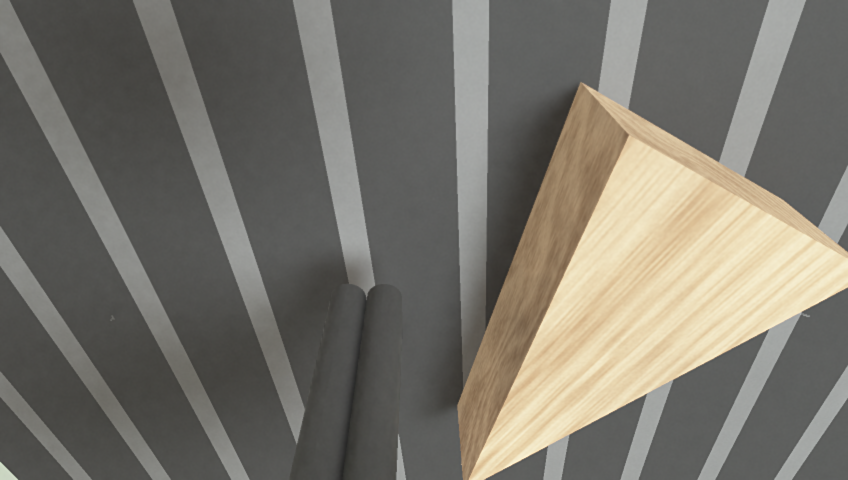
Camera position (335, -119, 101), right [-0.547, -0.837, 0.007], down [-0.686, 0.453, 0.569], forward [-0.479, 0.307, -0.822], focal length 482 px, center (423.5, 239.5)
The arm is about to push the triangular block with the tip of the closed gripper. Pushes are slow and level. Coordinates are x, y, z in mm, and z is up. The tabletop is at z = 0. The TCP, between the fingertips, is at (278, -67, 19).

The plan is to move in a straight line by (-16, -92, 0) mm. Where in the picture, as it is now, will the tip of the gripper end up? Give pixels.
(812, 164)

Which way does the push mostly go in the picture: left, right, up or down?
right

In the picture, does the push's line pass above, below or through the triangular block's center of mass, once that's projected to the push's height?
Above it

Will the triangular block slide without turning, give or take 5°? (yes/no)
no

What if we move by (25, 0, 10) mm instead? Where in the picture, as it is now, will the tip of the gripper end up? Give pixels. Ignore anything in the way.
(283, 265)
